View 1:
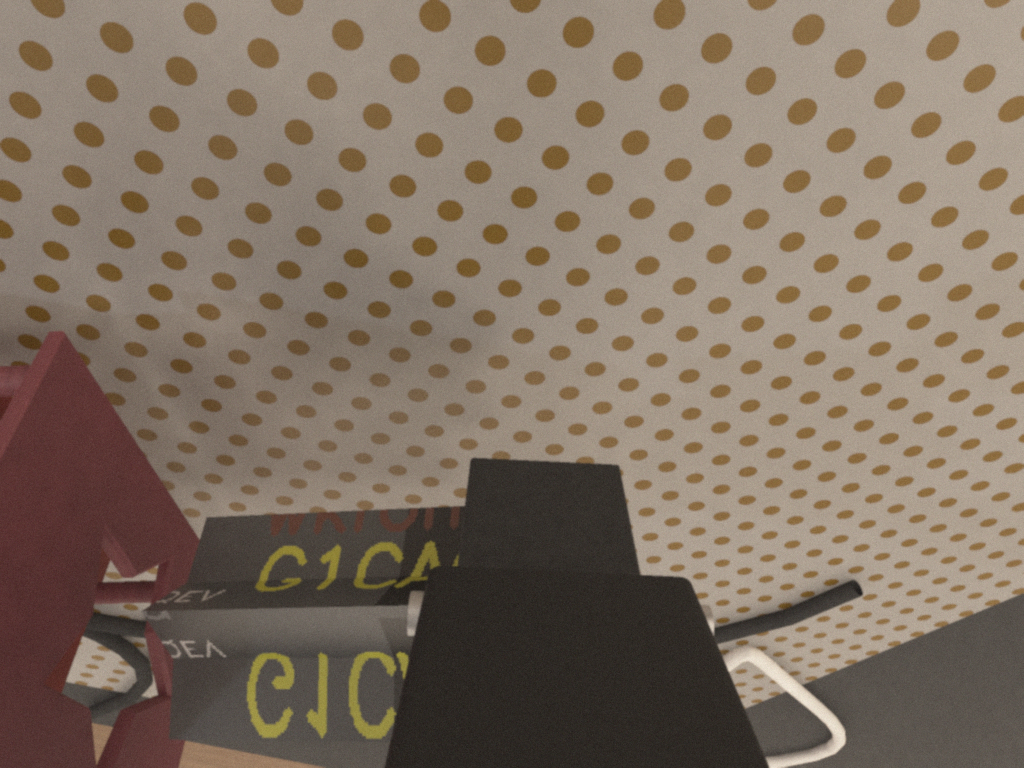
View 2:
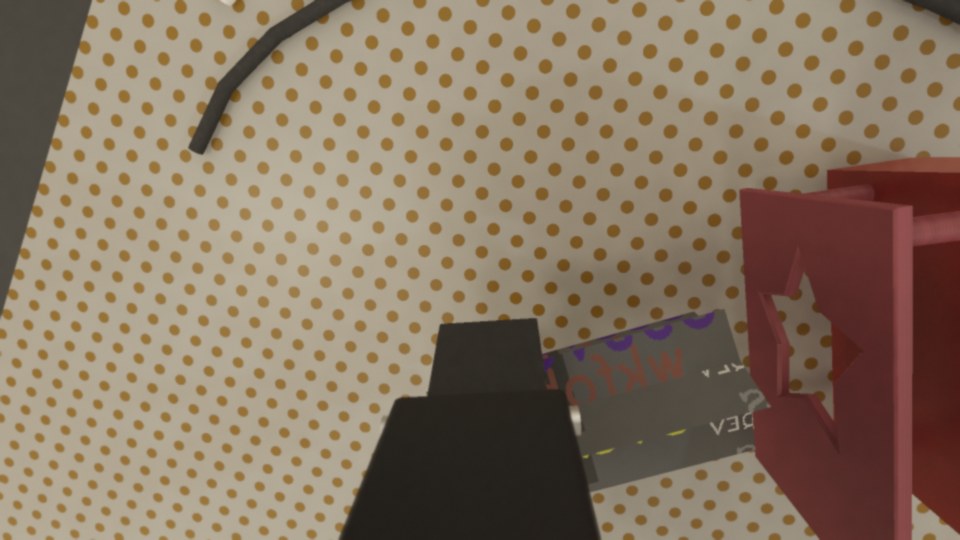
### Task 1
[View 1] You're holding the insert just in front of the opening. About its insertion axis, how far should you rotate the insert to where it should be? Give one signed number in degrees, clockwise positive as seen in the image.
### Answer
-18°

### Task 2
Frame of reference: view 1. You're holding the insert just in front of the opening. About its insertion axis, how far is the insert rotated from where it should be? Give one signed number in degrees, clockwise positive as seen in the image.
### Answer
+18°

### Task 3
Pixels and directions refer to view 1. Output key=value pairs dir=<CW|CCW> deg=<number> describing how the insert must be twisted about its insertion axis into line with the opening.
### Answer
dir=CCW deg=18

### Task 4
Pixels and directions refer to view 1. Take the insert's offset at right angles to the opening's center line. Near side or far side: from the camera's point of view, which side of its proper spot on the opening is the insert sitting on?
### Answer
Near side

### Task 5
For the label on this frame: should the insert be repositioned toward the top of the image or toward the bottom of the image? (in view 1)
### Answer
Bottom

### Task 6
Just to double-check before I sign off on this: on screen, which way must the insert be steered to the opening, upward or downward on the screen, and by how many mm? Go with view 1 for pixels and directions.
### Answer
Downward, 3.2 mm

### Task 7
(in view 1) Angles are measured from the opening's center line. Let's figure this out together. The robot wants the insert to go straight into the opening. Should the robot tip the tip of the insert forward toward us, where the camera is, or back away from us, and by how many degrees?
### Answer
Forward toward us, 9 degrees.

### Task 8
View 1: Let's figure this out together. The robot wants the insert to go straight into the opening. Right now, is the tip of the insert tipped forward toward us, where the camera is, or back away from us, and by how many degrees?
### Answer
Back away from us, 9 degrees.
